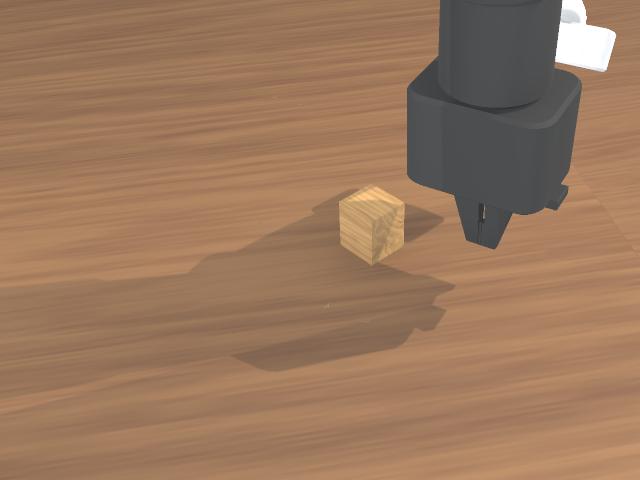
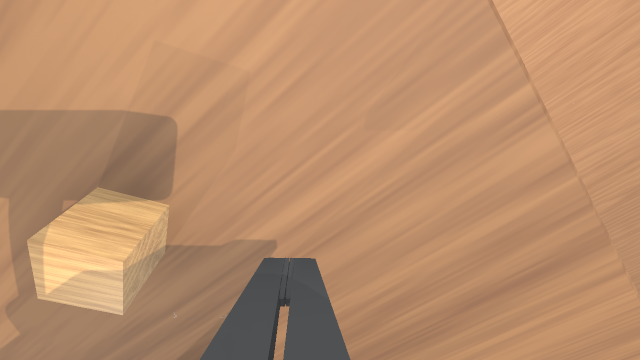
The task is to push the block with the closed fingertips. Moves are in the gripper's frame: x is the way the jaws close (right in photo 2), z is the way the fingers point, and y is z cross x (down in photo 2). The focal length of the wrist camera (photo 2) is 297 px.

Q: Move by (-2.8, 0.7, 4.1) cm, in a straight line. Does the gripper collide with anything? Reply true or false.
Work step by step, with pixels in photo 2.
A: Path of the gripper's tip: (290, 261) to (240, 209)
Height above the table: 2.7 cm to -1.4 cm
After 3.4 cm, a finger hits the table at (256, 226).
Answer: true

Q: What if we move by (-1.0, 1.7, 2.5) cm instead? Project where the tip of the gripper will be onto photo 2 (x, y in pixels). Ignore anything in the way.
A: (275, 248)

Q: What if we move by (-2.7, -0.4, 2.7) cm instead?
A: (232, 208)

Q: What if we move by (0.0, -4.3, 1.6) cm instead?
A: (289, 133)
